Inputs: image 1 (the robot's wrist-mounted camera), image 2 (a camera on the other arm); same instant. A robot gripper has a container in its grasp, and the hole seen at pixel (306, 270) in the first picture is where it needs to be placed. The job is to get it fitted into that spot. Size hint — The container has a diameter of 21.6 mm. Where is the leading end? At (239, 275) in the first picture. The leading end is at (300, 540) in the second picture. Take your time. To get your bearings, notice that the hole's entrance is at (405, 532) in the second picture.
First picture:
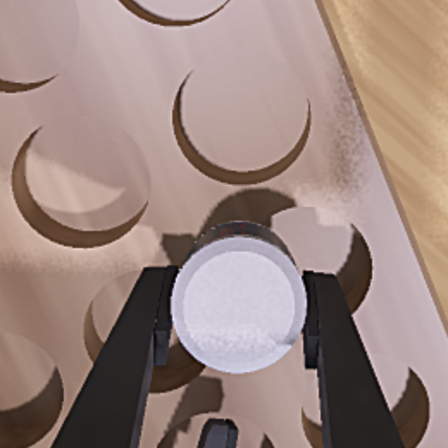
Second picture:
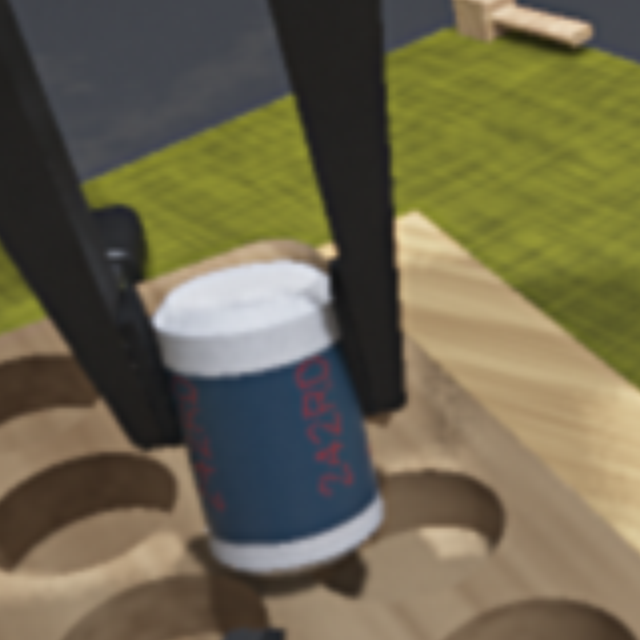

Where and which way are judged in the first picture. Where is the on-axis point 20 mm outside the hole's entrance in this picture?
(311, 311)

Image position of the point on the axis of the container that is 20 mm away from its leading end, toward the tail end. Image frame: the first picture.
(239, 292)

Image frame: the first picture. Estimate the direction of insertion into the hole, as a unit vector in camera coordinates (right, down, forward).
[-0.05, -0.19, 0.98]

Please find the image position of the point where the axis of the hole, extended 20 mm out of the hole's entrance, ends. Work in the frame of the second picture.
(375, 408)

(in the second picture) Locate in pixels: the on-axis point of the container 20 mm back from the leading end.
(268, 397)

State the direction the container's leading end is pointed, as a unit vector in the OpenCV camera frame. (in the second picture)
[0.10, 0.92, 0.38]

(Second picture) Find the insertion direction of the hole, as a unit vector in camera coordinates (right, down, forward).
[0.07, 0.81, 0.58]

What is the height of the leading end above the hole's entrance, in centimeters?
0.2

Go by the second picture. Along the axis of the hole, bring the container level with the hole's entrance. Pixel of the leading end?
(304, 552)

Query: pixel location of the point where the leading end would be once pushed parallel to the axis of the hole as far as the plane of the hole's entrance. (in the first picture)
(239, 272)

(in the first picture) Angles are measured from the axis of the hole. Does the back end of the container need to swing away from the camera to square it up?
Yes

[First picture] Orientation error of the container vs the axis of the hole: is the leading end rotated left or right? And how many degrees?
2° left

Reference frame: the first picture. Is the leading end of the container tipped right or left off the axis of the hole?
left

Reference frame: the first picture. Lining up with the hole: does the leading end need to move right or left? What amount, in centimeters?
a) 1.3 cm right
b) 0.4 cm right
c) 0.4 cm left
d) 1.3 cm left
a

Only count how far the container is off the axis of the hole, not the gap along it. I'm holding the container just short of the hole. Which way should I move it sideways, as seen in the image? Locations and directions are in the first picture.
Right.
